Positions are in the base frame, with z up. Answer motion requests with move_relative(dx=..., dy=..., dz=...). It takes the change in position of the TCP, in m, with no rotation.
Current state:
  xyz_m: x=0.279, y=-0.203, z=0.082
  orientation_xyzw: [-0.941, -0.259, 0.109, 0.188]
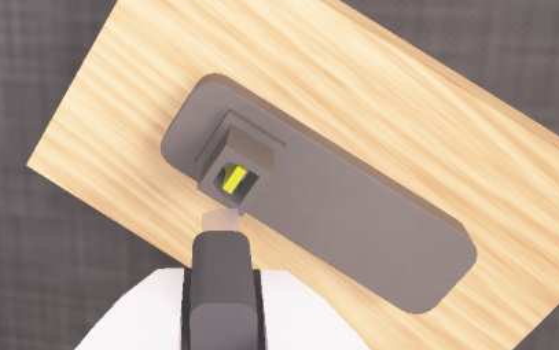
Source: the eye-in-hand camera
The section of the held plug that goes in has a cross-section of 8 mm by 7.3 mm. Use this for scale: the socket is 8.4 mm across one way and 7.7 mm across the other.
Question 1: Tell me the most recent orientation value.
[-0.941, -0.259, 0.109, 0.188]

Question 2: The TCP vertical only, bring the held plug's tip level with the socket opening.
move_relative(dx=0.000, dy=0.000, dz=-0.008)
